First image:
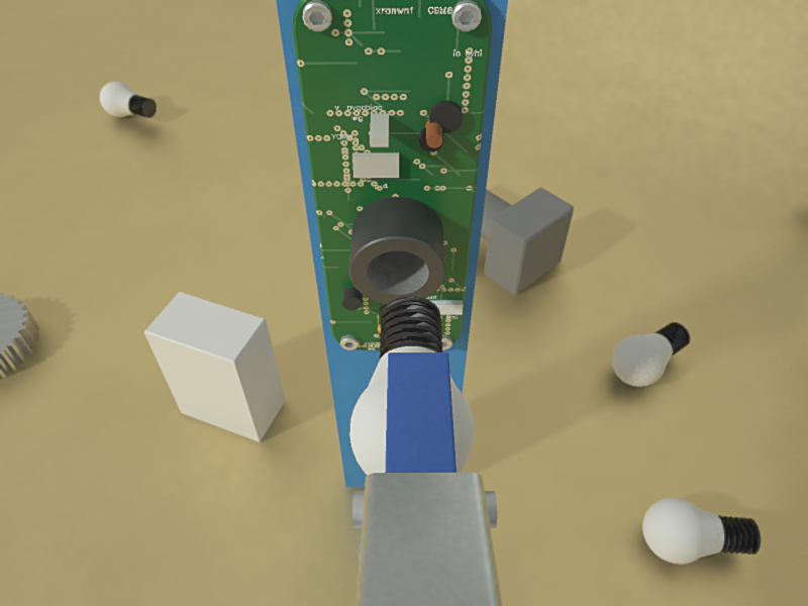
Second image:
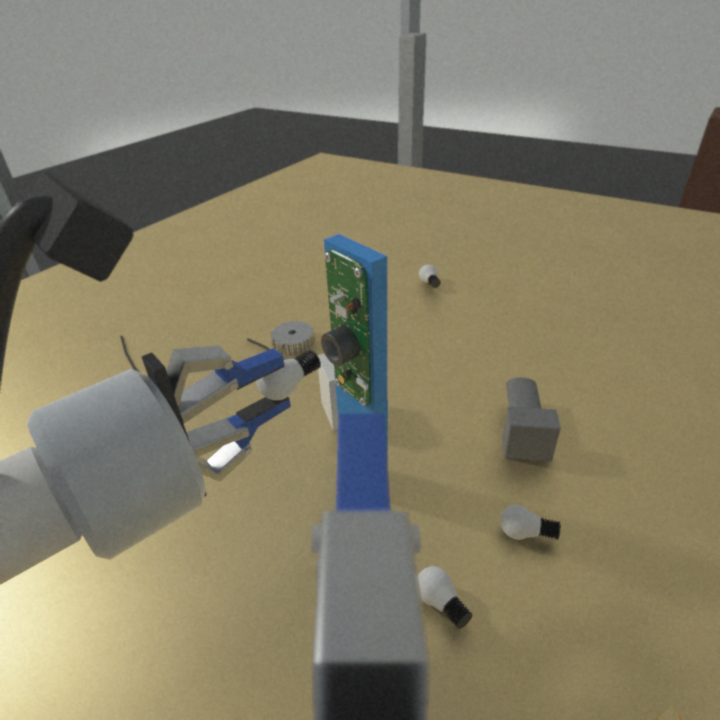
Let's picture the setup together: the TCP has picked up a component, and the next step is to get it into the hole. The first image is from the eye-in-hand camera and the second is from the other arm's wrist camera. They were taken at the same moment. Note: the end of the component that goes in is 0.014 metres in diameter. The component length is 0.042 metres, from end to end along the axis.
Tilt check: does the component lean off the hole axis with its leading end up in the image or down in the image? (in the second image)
Up
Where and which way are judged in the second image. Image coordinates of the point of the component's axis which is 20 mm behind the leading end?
(289, 373)
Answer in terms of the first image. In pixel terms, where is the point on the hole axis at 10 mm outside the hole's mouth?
(397, 303)
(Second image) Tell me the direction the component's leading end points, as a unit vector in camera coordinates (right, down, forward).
[0.77, -0.44, 0.46]
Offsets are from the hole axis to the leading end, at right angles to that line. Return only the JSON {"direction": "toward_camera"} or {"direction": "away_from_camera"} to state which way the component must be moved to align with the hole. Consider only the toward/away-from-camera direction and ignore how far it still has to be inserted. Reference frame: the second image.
{"direction": "away_from_camera"}
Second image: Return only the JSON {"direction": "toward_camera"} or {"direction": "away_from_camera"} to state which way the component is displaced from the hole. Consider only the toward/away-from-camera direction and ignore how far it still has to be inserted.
{"direction": "toward_camera"}
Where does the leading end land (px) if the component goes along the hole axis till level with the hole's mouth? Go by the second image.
(334, 349)
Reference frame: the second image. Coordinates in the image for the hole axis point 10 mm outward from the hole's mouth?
(319, 356)
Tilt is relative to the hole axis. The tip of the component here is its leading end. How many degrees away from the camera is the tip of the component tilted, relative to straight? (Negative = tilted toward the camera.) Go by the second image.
-2°
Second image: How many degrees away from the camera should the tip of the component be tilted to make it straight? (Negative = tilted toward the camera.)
2°
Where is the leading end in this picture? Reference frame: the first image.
(410, 314)
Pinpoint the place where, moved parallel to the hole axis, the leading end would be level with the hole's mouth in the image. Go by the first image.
(410, 266)
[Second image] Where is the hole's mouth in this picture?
(331, 350)
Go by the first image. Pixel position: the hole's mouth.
(397, 273)
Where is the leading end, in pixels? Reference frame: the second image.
(315, 358)
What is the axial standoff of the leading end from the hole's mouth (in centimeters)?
1.54
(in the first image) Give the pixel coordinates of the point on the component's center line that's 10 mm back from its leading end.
(411, 350)
